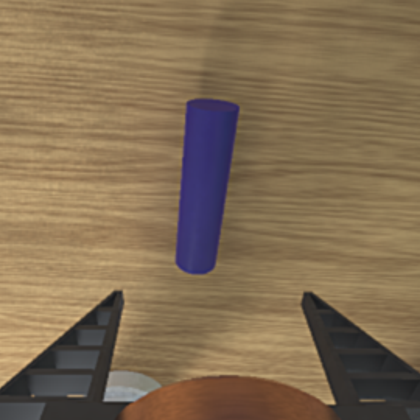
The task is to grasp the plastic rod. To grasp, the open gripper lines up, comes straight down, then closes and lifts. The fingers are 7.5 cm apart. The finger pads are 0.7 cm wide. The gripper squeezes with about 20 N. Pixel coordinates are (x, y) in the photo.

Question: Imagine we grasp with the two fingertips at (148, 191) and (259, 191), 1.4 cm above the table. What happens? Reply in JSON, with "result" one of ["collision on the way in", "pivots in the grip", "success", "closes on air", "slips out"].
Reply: {"result": "success"}
